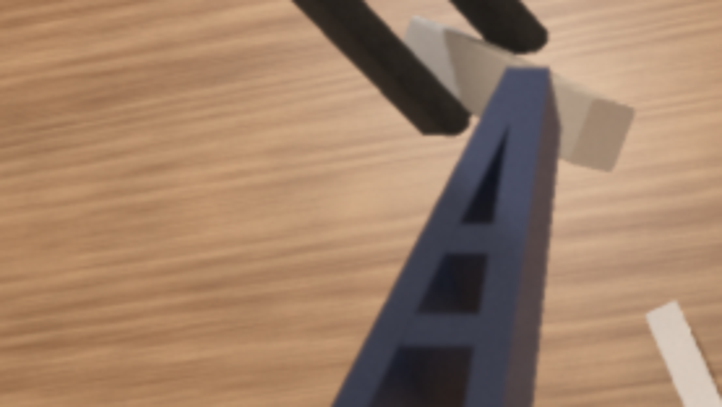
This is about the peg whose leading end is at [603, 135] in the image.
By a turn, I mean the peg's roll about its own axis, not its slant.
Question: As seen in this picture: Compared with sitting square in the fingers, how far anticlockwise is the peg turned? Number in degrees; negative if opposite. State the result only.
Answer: 31.2

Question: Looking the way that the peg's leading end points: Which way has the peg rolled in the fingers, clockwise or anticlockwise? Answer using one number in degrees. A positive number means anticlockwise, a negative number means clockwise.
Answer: -31.2

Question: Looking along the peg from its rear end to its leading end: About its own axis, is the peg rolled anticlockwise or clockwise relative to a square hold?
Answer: Clockwise
